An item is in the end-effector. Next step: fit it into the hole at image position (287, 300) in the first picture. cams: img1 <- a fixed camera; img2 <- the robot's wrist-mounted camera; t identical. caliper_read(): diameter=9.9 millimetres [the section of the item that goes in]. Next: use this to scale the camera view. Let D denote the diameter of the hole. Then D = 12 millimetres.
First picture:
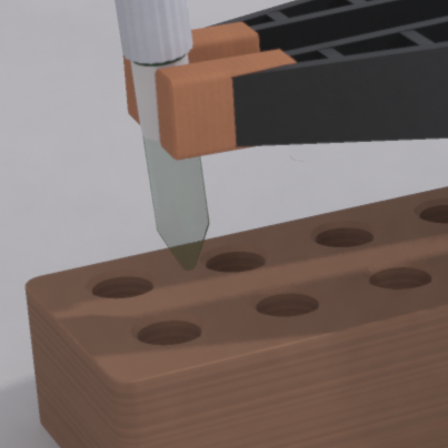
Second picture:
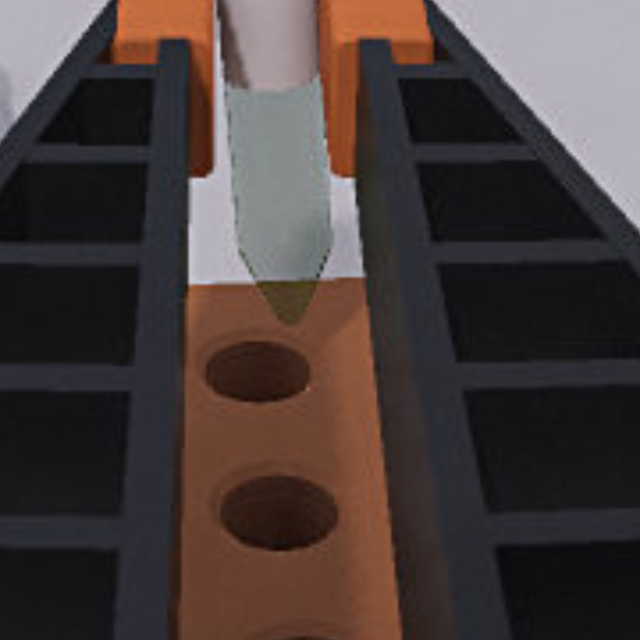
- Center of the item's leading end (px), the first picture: (189, 267)
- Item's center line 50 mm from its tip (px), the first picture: (153, 15)
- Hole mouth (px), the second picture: (279, 504)
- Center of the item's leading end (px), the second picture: (290, 319)
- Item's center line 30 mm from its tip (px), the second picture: (271, 57)
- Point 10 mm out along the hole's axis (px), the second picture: (281, 426)
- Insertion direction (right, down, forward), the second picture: [0.00, 0.93, 0.38]
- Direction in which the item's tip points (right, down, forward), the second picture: [0.08, 0.95, 0.29]
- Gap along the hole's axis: 10.1 mm
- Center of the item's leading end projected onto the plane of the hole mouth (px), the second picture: (288, 394)
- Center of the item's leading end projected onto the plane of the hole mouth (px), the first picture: (192, 316)
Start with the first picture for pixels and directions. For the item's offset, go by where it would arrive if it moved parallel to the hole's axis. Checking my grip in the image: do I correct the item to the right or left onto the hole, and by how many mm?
Right, 18.0 mm
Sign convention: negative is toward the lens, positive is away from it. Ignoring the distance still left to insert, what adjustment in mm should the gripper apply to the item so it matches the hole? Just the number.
4.4
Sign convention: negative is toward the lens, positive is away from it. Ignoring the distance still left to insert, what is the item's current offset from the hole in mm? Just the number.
-4.4
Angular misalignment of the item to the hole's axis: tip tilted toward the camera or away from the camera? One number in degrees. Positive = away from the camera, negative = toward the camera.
+6
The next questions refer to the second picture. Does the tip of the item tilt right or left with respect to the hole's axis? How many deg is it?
Right, 5 degrees
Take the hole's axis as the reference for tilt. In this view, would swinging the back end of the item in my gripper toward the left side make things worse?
Yes
